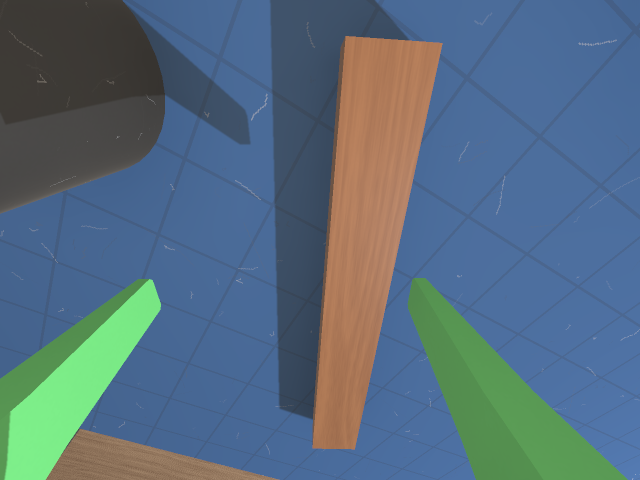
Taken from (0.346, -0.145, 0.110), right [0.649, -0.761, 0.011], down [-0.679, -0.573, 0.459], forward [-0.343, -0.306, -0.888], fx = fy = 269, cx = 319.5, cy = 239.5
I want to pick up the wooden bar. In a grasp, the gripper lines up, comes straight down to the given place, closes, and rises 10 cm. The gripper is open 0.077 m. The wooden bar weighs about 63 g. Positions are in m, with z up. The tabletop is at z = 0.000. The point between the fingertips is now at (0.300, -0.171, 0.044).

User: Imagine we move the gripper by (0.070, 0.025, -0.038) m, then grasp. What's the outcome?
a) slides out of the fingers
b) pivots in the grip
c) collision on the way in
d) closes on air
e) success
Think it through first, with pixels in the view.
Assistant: Open fingertips: (244, 36) and (489, 37)
Their height above the table: 0.006 m
Way in: clear.
The fingers overlap it by 0.011 m from their tips.
Width at the pads: 0.027 m
Once gripped, the pads press on it head-on.
Weight: about 63 g
Center of mass: (349, 311), 0.107 m horizontally from the middle of where it's gripped
The pads can hold that.
Answer: e
